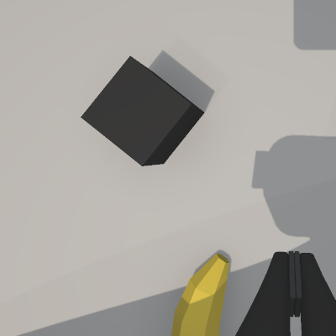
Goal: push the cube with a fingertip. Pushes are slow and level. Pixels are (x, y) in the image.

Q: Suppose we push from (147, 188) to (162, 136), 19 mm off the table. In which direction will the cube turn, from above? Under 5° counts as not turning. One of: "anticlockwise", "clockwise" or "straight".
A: anticlockwise
